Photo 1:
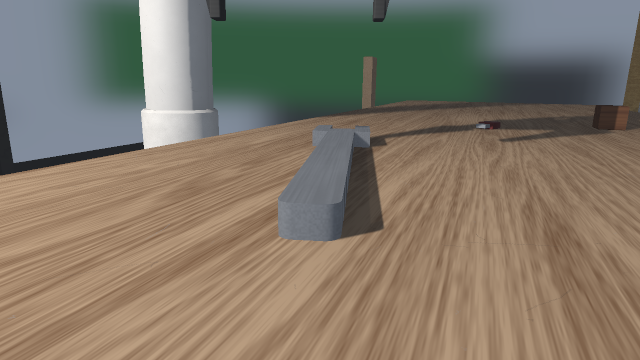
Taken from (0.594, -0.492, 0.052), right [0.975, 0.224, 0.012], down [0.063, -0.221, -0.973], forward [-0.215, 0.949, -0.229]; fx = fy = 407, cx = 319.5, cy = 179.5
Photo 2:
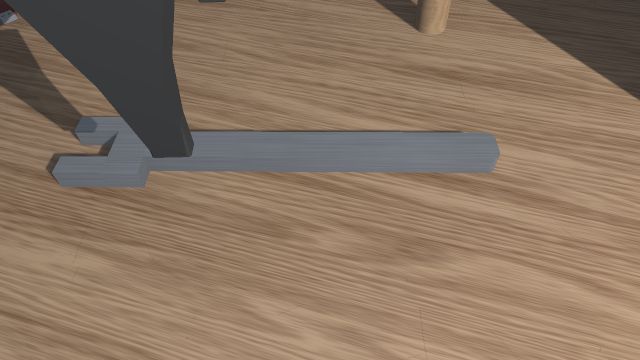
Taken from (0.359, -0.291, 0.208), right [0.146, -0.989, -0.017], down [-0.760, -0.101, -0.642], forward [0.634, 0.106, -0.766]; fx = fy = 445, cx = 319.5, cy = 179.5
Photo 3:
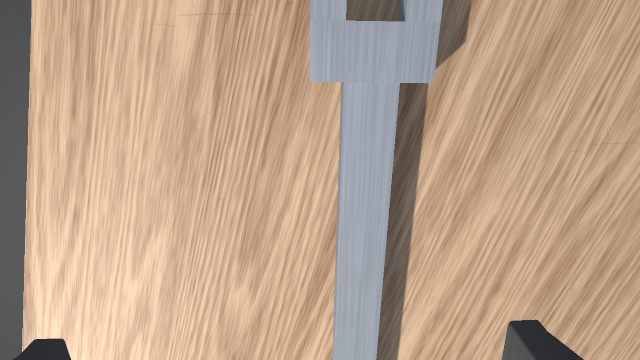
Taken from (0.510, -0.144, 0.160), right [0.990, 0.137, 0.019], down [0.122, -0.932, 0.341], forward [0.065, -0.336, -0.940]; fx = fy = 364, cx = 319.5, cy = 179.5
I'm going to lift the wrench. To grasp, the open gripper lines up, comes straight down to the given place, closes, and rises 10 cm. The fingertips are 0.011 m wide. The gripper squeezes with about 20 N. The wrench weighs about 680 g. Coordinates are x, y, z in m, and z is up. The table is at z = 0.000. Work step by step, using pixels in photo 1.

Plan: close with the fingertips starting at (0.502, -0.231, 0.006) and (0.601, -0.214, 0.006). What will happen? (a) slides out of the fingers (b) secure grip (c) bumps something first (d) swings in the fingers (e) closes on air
Open fingertips: (273, 151) and (422, 155)
Their height above the table: 0.006 m
Way in: clear.
The fingers overlap it by 0.007 m from their tips.
Width at the pads: 0.022 m
Once gripped, the pads press on it head-on.
Weight: about 680 g
Center of mass: (335, 152), 0.001 m horizontally from the middle of where it's gripped
The pads can hold that.
Answer: b
